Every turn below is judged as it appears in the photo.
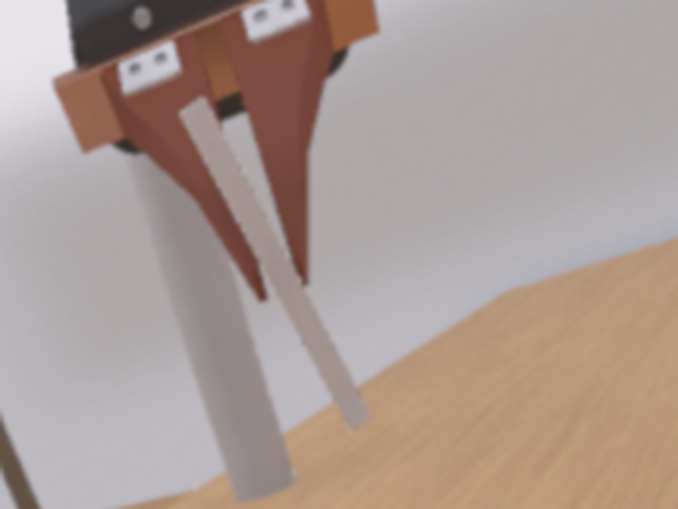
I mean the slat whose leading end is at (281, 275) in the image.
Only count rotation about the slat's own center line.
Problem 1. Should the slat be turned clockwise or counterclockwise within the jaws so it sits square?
clockwise
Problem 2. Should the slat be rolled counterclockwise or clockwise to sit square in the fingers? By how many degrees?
clockwise, 12°
